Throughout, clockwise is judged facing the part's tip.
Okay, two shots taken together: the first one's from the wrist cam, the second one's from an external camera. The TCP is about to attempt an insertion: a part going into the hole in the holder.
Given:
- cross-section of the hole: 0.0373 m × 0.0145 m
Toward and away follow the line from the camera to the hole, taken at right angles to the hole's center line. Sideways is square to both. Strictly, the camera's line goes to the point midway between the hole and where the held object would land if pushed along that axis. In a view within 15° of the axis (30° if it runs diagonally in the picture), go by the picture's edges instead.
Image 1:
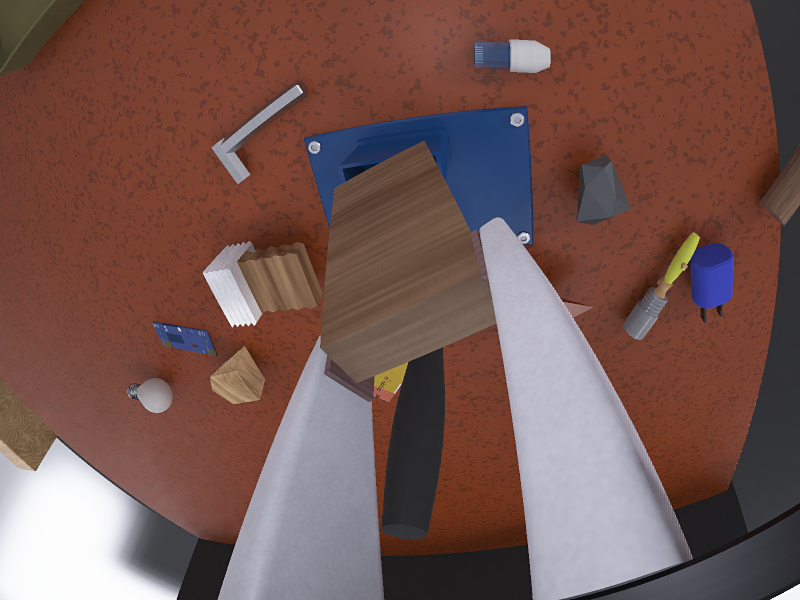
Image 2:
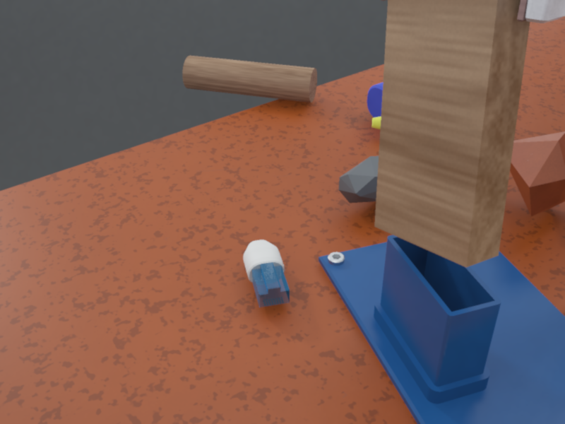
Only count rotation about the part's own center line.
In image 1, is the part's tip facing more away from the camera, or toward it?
away

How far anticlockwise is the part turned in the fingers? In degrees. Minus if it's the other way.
13.5
